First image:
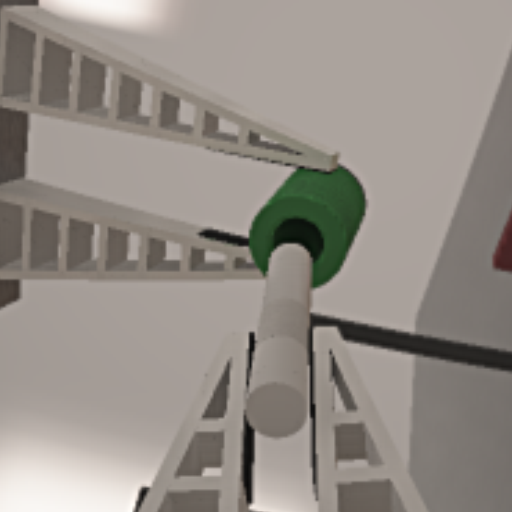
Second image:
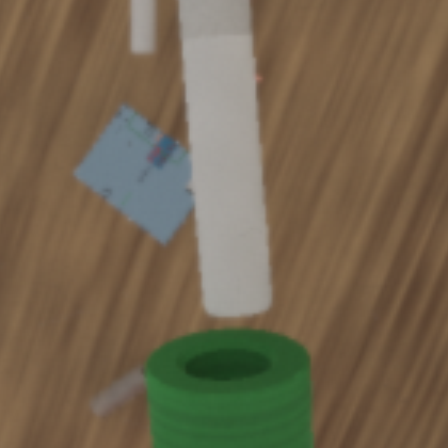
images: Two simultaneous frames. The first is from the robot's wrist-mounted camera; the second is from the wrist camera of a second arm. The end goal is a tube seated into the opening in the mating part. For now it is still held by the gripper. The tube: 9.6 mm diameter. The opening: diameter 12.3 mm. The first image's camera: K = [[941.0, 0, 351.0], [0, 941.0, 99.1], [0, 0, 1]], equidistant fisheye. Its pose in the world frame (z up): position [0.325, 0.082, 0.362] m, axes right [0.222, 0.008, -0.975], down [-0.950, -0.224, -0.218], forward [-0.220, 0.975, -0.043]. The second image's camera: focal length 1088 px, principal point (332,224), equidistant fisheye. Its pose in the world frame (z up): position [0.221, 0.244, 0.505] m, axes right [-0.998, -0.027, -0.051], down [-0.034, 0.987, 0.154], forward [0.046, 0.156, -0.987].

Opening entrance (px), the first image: (297,244)
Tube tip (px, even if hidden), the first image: (290,262)
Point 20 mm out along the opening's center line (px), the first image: (279,272)
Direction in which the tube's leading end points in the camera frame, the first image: [-0.03, -0.13, 0.99]
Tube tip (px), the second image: (238,309)
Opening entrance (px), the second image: (227,358)
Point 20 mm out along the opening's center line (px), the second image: (219,223)
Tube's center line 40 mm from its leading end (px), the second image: (215,20)
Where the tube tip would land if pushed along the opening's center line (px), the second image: (241,357)
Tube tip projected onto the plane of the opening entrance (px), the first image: (296,252)
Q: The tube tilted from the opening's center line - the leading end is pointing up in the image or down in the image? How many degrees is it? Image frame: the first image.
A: Down, 1°
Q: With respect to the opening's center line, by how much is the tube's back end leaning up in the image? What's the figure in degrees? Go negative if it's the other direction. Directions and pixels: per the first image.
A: 1
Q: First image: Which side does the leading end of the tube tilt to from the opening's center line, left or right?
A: Left
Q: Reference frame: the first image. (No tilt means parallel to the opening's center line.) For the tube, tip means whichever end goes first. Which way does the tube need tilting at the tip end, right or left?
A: Right
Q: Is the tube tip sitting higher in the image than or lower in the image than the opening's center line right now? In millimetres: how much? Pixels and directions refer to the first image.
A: Lower, 2.0 mm
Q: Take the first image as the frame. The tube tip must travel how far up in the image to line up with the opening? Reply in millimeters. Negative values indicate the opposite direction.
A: 2.0
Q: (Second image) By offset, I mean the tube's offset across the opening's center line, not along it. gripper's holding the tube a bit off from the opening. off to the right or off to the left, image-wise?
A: to the right
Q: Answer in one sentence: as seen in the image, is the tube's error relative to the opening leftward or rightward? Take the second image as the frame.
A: Its error is rightward.
